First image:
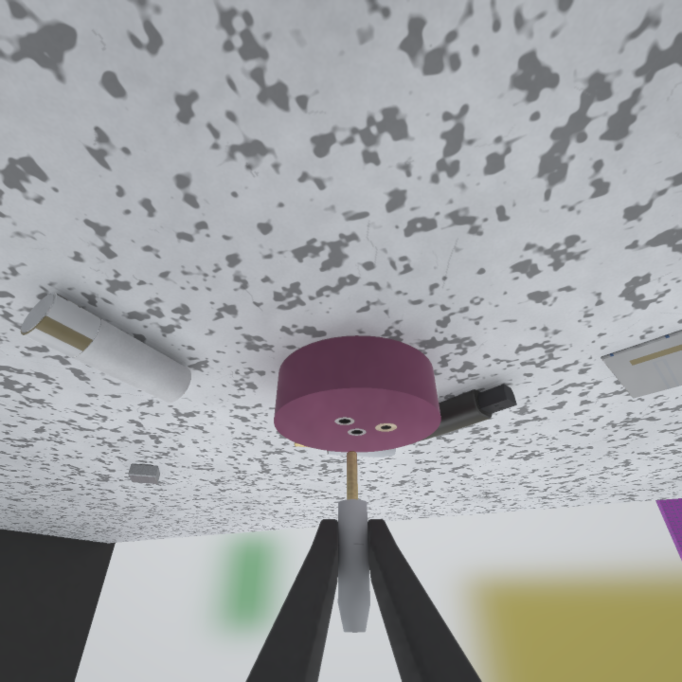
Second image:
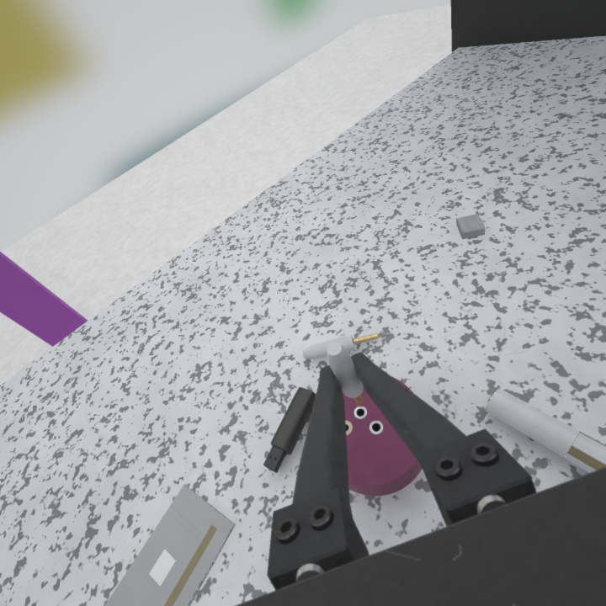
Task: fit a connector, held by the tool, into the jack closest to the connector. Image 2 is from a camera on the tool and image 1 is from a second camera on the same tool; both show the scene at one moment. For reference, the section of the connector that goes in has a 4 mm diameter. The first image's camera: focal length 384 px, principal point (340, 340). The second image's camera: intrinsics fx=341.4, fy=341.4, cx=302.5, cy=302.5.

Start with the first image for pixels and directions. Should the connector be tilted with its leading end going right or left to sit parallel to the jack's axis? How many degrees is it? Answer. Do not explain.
0.0°
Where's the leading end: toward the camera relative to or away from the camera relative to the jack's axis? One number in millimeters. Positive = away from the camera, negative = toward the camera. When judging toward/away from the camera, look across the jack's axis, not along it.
0.6
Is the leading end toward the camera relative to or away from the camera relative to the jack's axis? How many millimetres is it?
Away, 0.6 mm
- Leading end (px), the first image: (351, 452)
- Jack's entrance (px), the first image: (356, 432)
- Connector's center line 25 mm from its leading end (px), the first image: (352, 524)
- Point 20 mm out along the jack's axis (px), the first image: (358, 485)
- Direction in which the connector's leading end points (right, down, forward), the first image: [0.00, -0.83, 0.56]
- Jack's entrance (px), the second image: (360, 412)
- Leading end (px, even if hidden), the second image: (360, 404)
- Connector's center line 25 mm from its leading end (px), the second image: (350, 381)
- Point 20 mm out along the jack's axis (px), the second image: (352, 396)
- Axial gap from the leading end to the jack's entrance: 7.6 mm
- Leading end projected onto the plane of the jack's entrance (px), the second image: (363, 409)
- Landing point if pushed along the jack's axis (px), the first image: (351, 432)
